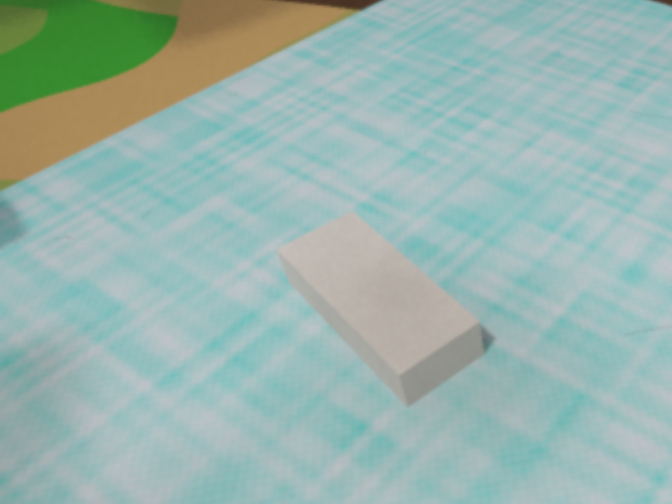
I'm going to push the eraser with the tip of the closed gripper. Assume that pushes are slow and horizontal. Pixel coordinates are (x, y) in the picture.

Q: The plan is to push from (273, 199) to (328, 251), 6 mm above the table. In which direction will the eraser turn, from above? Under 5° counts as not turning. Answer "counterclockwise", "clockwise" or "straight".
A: straight
